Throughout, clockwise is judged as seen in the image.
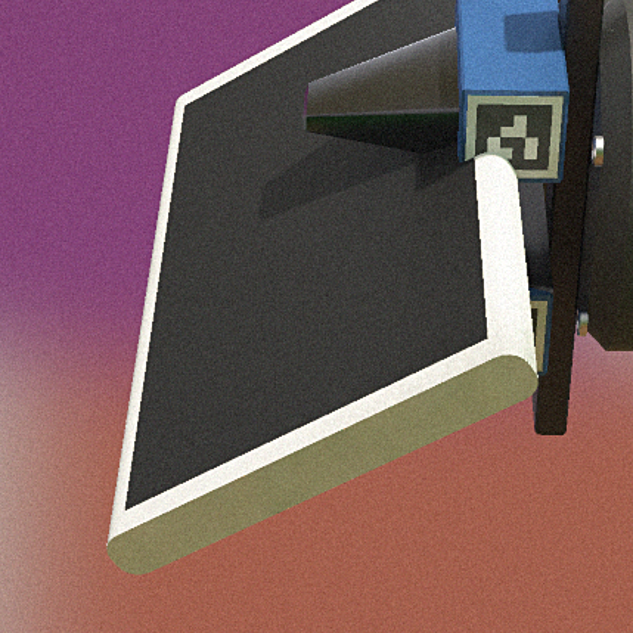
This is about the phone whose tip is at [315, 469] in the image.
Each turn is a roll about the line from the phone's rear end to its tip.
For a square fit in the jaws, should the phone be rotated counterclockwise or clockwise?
Clockwise
